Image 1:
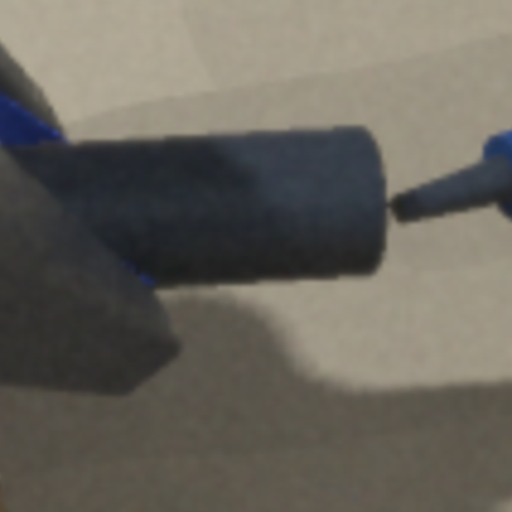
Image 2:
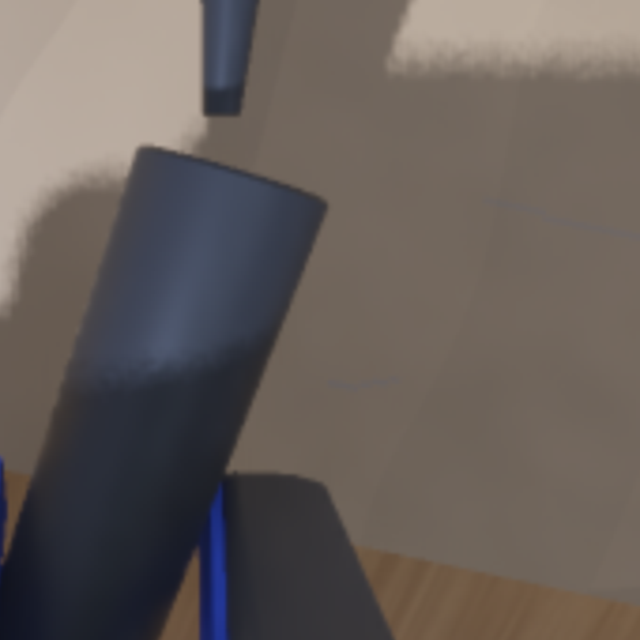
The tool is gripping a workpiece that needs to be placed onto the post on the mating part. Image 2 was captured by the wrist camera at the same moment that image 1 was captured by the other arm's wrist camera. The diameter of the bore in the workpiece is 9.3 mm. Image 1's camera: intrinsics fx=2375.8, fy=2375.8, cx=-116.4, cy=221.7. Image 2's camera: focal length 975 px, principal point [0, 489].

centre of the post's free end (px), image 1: [397, 210]
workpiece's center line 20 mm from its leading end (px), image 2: [125, 477]
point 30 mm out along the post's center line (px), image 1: [48, 314]
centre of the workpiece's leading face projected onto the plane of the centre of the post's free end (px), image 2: [238, 112]
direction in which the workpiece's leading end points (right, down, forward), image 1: [1.00, -0.06, 0.04]
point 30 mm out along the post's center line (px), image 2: [186, 565]
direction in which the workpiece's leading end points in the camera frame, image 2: [0.28, -0.91, -0.32]
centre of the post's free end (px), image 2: [221, 115]

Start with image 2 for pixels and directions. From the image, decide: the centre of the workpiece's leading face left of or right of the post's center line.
right

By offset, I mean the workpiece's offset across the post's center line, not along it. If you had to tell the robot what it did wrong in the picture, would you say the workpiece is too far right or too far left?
I'd say it's too far right.
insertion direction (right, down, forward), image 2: [0.01, -0.95, -0.31]
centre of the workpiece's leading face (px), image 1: [369, 200]

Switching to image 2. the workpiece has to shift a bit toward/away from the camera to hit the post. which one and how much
away, 3.1 mm

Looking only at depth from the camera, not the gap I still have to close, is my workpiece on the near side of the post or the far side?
It's on the near side.
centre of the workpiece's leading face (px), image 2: [233, 172]
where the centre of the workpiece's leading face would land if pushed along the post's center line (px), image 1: [407, 189]

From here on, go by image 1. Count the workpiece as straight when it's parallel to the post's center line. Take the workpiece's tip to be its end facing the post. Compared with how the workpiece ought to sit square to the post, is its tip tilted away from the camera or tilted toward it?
Toward it

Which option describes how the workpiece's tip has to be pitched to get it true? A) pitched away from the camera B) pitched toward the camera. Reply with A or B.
A
